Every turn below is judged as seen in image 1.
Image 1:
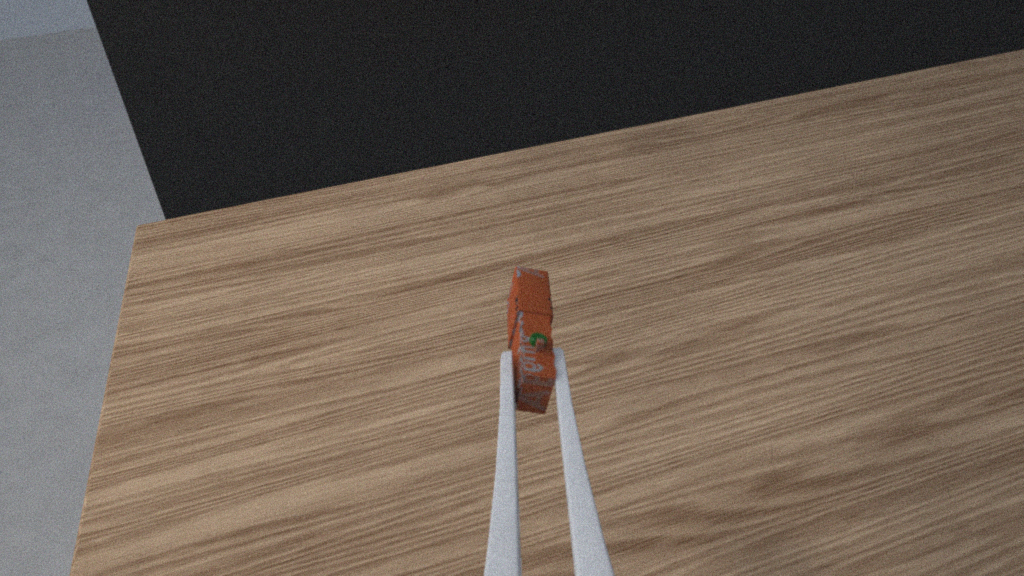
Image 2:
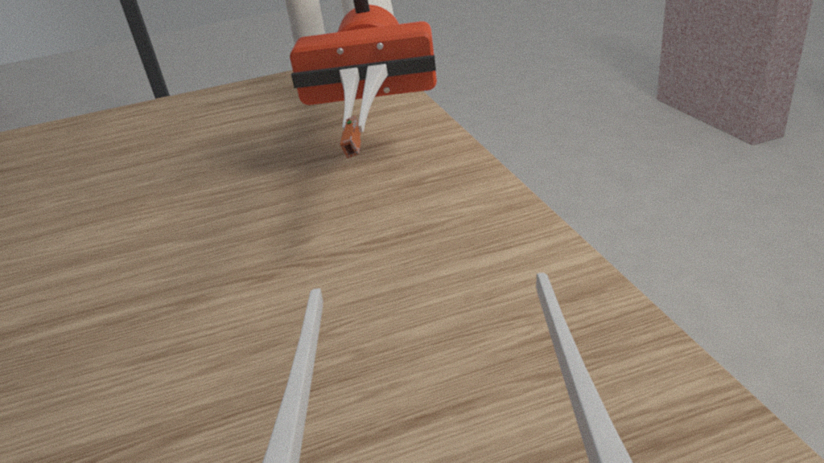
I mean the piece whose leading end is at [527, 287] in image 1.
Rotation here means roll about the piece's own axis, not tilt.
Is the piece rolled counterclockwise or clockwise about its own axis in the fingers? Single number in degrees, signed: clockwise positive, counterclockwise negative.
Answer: 16
